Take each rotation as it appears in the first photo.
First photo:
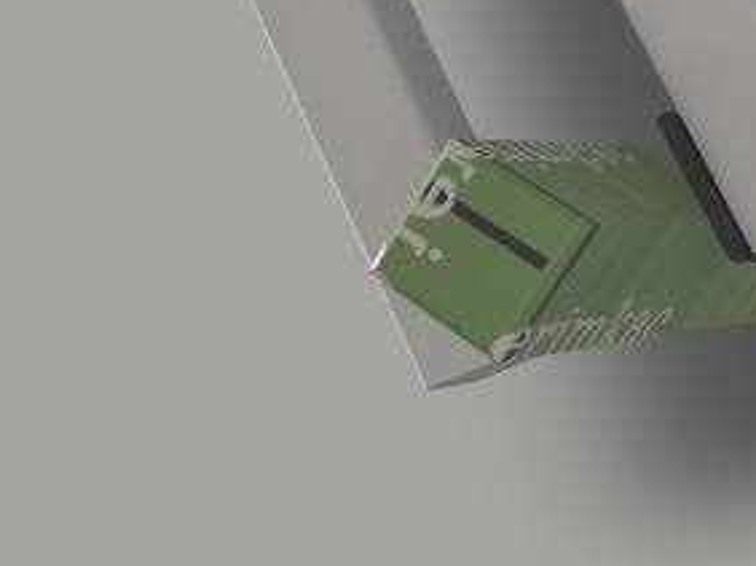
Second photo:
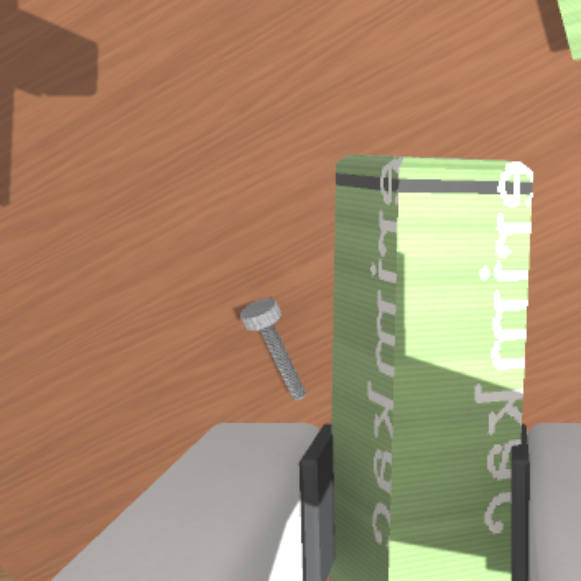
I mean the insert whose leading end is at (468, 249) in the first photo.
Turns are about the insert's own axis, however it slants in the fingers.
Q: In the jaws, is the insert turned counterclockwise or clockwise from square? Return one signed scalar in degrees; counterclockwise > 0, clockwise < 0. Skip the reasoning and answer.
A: +31
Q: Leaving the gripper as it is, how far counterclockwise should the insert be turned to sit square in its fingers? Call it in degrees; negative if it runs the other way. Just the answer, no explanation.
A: -31
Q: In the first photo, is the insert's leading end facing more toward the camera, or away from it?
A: toward
